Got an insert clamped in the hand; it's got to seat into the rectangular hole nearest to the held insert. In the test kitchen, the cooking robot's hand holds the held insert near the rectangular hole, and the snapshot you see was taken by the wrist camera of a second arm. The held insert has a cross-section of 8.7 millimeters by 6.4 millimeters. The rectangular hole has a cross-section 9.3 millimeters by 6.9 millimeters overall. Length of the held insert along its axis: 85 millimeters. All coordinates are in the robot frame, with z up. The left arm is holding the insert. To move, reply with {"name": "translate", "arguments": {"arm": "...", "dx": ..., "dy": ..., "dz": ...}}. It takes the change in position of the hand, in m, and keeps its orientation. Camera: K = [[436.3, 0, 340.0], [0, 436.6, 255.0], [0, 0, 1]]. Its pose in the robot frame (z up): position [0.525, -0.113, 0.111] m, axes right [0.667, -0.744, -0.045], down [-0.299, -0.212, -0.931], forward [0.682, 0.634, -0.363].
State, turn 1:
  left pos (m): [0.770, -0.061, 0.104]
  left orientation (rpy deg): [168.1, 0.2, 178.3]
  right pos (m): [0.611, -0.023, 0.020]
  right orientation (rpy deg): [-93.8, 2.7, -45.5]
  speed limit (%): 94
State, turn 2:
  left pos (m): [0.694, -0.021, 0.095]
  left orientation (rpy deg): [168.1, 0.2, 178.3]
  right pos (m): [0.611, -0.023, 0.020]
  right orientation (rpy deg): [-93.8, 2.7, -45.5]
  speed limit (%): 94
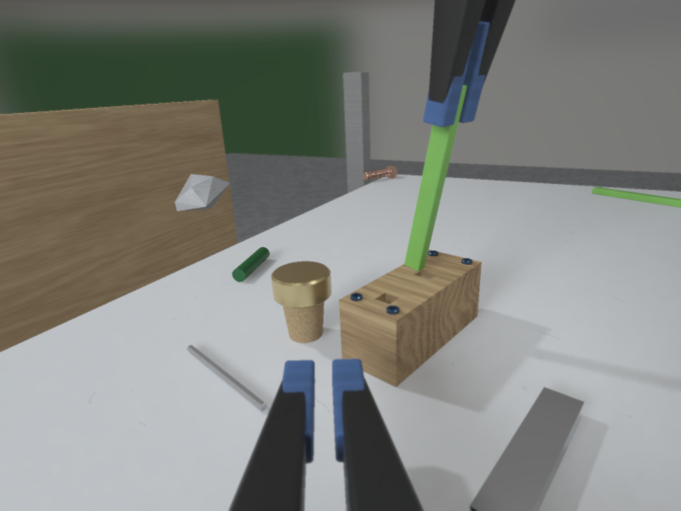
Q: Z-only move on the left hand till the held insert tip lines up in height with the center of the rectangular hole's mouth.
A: {"name": "translate", "arguments": {"arm": "left", "dx": 0.000, "dy": 0.000, "dz": -0.003}}
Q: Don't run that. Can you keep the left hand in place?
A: {"name": "translate", "arguments": {"arm": "left", "dx": 0.000, "dy": 0.000, "dz": 0.000}}
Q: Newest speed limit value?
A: 94%
